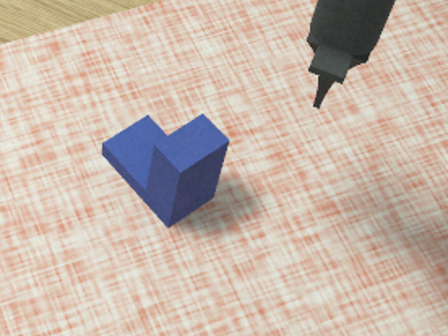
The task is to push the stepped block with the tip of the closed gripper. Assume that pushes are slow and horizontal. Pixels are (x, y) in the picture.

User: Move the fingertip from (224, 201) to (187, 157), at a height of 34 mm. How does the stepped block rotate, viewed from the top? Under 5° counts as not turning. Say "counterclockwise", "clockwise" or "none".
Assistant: counterclockwise
